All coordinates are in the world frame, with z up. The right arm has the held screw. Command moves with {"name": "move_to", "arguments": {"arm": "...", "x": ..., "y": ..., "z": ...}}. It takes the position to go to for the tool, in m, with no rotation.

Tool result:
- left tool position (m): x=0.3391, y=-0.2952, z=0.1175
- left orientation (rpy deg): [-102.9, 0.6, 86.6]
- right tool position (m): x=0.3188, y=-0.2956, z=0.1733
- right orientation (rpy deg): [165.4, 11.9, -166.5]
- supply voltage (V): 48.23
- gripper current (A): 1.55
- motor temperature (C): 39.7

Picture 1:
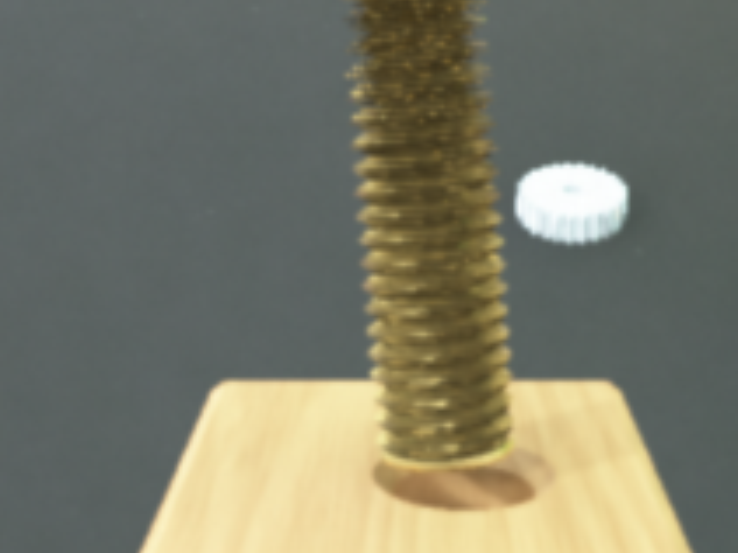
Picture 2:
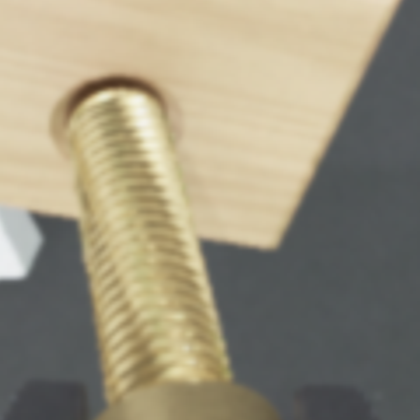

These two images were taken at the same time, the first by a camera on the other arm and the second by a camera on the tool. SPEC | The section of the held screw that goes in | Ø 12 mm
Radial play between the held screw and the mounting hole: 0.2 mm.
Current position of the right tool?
x=0.3188, y=-0.2956, z=0.1733
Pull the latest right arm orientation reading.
[165.4, 11.9, -166.5]
